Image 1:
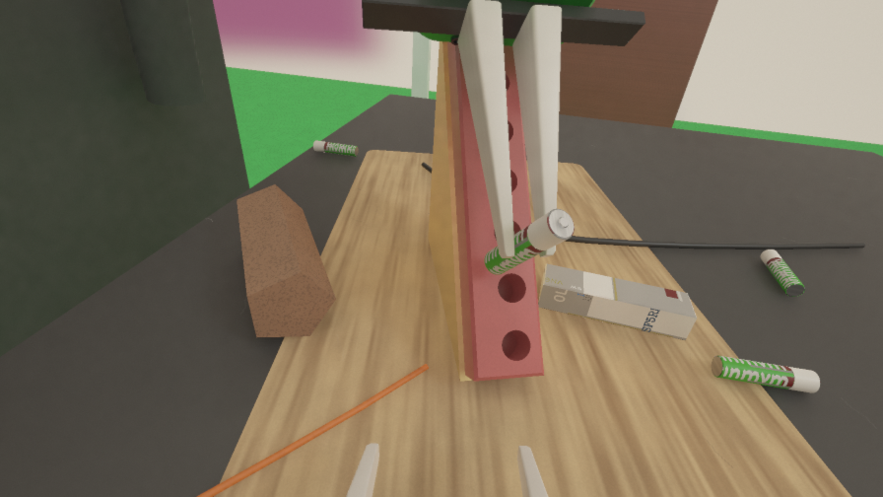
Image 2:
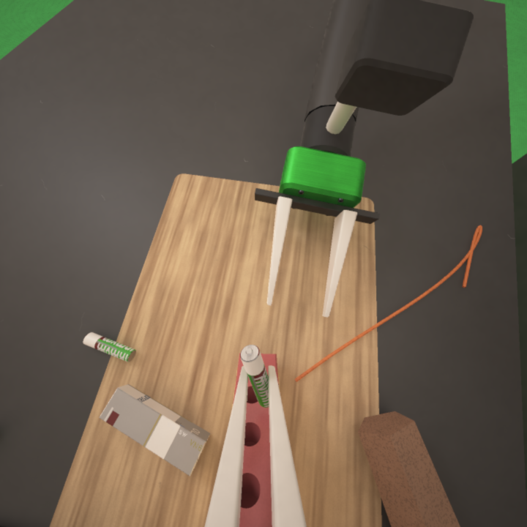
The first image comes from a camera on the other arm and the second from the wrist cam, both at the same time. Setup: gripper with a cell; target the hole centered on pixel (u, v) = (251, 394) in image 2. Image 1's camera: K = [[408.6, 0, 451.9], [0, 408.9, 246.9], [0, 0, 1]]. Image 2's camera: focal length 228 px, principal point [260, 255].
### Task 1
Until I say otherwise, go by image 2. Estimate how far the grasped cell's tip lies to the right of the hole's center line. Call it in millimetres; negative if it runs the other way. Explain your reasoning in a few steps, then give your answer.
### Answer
Tip at [266, 398], hole at [251, 394]
Gap along the axis ≈ 9.7 mm
Pushed straight in, it lands at [266, 409]
Its miss has a component of 14.7 px to the right
Scale that way ≈ 1.54 px/mm
Offset = 14.7 / 1.54 = 9.5 mm
So: 9.5

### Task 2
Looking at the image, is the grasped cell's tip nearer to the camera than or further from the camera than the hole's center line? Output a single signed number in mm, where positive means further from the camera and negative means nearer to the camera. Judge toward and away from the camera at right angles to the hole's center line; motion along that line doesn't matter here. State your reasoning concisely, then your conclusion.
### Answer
Image 2: tip at [266, 398], hole at [251, 394]
Image 1: tip at [495, 262], hole at [512, 288]
Let g be the gap along the axis, d the offset away from image 2's camera, and s the offset to the right in image 2
s ≈ 9.6 mm
In image 2 it looks -2.4 mm out along the axis: 0.61 g + 0.79 d - 0.03 s = -2.4
In image 1 it looks -11.6 mm across the axis (down is positive): 0.99 d - 0.17 s = -11.6
Solving: g = 9.6 mm, d = -10.1 mm
So: -10.1

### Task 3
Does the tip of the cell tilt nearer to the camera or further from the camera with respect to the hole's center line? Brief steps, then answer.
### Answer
Tip at [266, 398]
30 mm back along its center line: [255, 369]
If it were straight, that would be at [267, 361]
The difference has a component of 6.4 px nearer to the camera
At about 1.44 px/mm, that's 6.4 / 1.44 = 4.4 mm
Its rear end leans asin(4.4 / 30) = 8° that way, so its tip points further from the camera
So: further

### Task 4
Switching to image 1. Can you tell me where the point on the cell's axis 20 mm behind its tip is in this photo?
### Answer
[521, 247]

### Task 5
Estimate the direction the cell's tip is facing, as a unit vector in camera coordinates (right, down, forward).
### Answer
[-0.39, 0.31, 0.87]

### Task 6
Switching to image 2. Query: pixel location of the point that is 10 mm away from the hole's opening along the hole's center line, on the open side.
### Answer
[251, 383]

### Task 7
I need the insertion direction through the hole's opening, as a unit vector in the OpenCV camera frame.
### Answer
[-0.02, 0.93, 0.36]

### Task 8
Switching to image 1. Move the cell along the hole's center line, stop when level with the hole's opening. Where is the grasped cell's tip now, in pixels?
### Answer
[489, 265]

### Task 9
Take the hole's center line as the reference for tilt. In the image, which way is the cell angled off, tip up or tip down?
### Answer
Tip down

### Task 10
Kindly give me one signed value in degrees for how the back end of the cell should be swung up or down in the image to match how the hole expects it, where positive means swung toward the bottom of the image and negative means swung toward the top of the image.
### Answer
+5°

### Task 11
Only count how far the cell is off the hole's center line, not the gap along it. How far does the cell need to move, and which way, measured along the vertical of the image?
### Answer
12.3 mm toward the bottom
